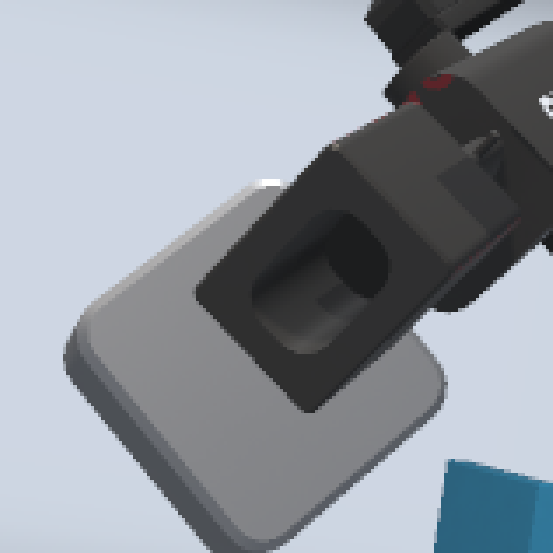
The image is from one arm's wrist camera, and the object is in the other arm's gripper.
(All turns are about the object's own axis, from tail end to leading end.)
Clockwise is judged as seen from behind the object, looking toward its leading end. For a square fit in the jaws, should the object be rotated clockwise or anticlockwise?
Anticlockwise

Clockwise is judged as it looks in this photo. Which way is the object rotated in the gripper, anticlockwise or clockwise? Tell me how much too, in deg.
5.1° anticlockwise

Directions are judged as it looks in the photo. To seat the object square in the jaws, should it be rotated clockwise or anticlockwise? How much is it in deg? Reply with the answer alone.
5.1° clockwise

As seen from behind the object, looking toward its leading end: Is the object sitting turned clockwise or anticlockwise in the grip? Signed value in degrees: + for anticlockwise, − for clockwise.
-5.1
